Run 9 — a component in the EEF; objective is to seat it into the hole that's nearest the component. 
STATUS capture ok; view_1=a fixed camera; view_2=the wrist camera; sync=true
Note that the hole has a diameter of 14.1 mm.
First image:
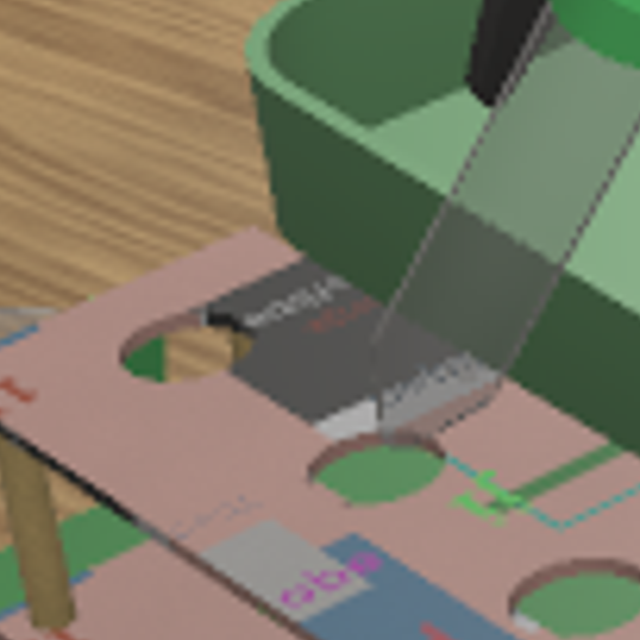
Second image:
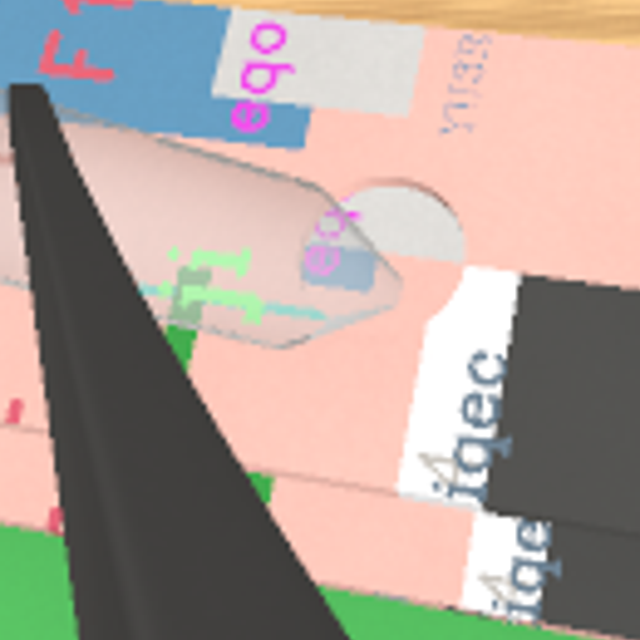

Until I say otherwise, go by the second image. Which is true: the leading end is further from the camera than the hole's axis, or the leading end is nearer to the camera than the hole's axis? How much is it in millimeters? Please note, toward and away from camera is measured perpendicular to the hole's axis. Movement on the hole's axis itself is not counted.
3.6 mm nearer
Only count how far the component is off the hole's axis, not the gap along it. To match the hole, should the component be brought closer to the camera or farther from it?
Farther
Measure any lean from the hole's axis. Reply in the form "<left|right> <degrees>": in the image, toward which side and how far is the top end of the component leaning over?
left 32
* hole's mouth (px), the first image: (375, 467)
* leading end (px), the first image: (394, 440)
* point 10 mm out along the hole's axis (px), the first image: (360, 382)
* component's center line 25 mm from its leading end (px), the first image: (481, 277)
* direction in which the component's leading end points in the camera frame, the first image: [-0.43, 0.64, 0.64]
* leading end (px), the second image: (387, 290)
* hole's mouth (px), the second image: (381, 254)
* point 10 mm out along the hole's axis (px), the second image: (358, 203)
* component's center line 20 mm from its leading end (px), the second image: (214, 243)
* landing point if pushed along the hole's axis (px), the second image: (389, 295)
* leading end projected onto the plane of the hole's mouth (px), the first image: (396, 448)
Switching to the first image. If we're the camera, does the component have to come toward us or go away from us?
toward us
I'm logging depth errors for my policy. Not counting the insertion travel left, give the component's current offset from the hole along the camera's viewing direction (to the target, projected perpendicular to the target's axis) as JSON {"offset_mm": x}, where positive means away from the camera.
{"offset_mm": 2.9}
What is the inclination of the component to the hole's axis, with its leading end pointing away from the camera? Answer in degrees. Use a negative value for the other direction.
20
